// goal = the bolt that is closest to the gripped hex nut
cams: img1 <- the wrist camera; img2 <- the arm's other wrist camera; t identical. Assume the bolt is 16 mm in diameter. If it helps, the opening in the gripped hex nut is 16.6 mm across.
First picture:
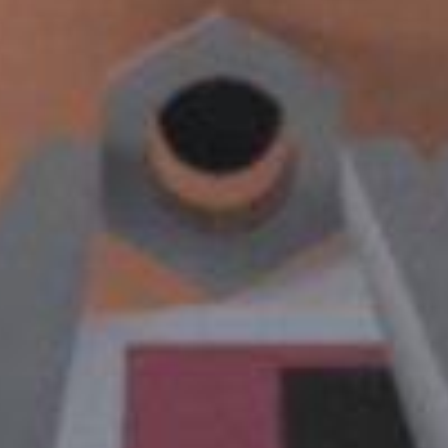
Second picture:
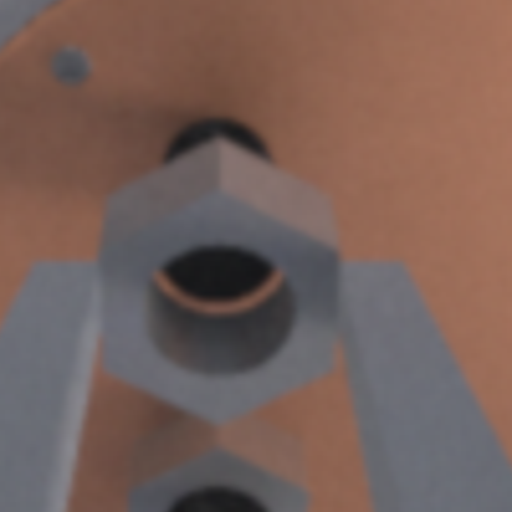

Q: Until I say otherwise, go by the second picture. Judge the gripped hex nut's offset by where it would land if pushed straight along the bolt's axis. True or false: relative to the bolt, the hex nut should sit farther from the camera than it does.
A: True

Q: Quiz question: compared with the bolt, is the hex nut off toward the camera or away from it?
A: Toward it

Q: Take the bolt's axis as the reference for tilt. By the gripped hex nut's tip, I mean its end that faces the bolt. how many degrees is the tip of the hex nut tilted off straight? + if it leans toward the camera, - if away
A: +5°

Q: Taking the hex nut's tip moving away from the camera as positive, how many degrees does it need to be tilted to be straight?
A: 5°
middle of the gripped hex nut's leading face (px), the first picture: [218, 133]
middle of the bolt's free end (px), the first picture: [219, 113]
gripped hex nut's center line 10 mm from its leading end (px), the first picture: [220, 150]
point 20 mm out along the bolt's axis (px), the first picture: [223, 160]
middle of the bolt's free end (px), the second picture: [217, 249]
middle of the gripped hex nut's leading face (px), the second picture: [218, 251]
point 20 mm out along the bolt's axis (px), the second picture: [217, 325]
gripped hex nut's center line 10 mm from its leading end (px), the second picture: [219, 295]
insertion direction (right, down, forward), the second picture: [0.00, -0.33, 0.95]
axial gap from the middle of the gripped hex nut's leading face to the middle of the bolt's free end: 4 mm
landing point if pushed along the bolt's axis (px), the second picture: [218, 237]
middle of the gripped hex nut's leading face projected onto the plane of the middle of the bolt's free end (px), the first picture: [218, 125]

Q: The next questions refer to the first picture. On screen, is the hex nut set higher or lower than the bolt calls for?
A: lower

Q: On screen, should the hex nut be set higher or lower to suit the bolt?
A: higher
